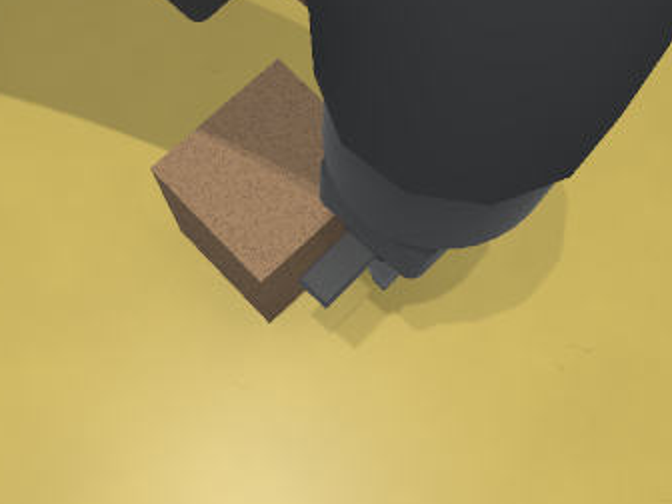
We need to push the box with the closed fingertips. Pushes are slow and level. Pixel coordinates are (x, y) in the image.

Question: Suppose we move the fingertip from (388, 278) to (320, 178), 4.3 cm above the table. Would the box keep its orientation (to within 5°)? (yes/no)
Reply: no
